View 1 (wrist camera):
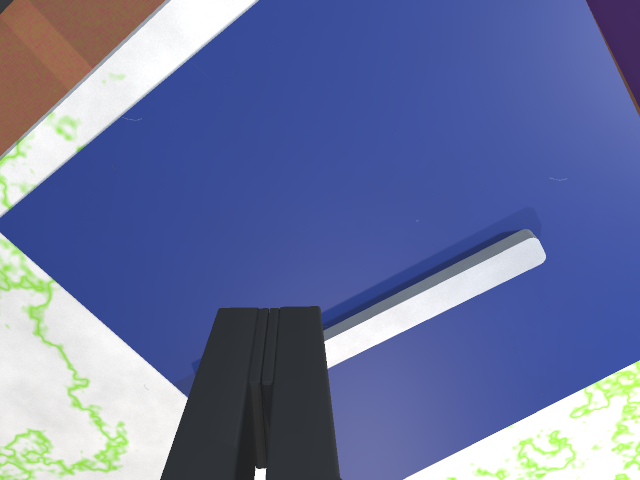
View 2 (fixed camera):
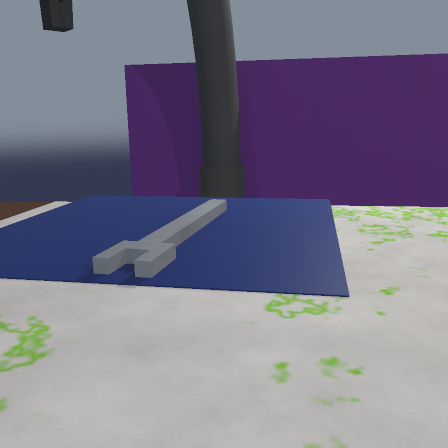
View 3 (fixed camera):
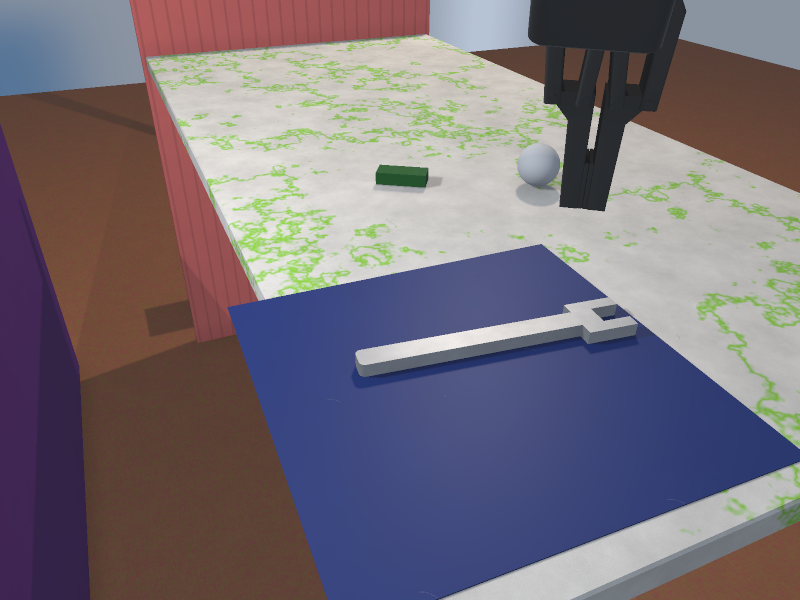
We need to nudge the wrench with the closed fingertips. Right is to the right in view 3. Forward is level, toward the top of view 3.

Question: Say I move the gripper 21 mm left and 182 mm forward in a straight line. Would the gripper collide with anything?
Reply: No
